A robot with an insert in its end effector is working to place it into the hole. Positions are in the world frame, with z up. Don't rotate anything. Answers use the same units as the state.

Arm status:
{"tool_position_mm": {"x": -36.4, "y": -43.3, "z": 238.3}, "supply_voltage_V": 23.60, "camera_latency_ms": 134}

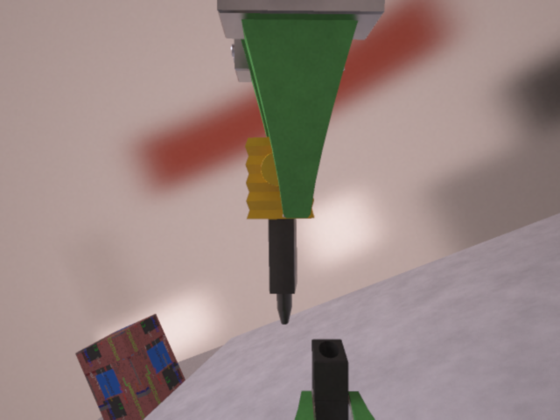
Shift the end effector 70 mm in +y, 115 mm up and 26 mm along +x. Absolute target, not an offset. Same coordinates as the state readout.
{"x": -10.4, "y": 26.7, "z": 353.3}
